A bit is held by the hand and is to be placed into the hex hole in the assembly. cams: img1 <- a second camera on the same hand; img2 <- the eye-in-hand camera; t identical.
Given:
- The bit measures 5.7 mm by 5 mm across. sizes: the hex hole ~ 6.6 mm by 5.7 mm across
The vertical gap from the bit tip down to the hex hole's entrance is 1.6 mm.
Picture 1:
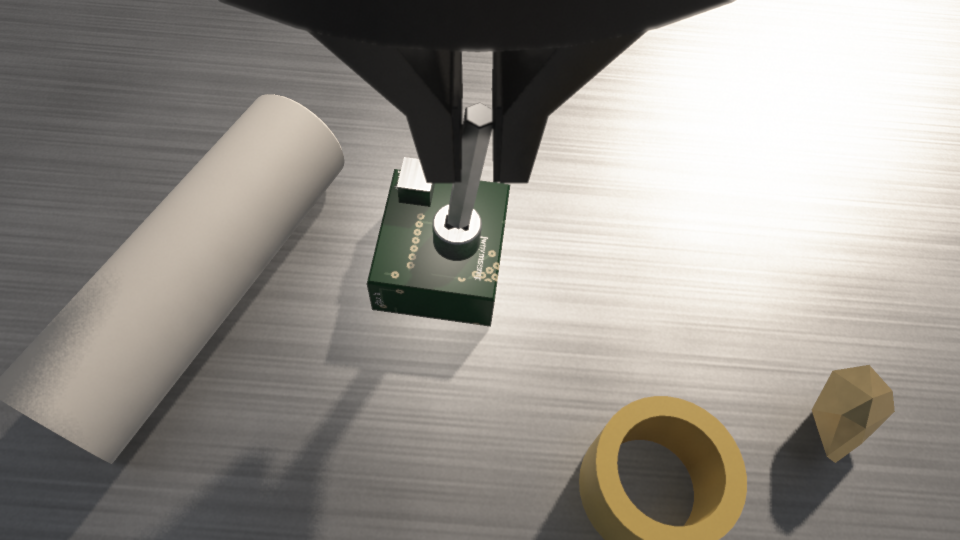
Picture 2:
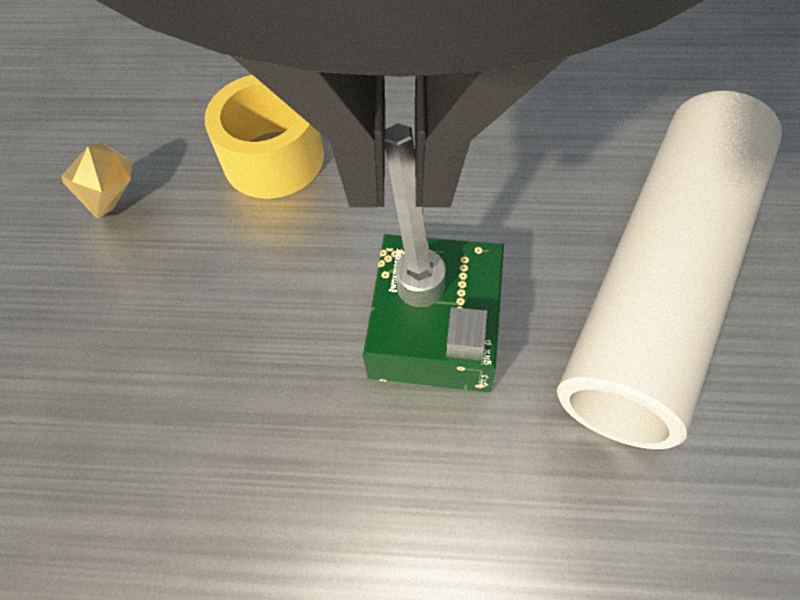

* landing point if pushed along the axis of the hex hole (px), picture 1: (458, 222)
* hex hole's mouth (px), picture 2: (420, 268)

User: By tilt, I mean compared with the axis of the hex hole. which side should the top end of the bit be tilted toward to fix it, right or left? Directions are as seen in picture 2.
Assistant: right

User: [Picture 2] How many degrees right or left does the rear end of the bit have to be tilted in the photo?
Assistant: 4.3° right.
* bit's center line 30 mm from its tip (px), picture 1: (474, 142)

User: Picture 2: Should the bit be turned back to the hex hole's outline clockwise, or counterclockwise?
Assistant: clockwise
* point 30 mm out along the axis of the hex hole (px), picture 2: (417, 182)
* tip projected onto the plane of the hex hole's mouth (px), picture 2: (419, 268)
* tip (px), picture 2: (419, 264)
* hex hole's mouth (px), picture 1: (457, 222)
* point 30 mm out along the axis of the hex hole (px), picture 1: (460, 135)

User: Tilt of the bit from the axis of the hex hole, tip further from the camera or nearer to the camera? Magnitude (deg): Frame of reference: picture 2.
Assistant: nearer, 5.2 deg

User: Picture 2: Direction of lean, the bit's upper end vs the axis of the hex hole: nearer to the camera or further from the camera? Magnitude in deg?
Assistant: further, 5.2 deg

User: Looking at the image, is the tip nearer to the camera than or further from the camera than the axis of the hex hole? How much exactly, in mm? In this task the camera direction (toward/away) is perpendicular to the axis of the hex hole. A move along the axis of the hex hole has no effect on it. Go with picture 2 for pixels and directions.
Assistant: further, 0.1 mm
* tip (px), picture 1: (458, 218)
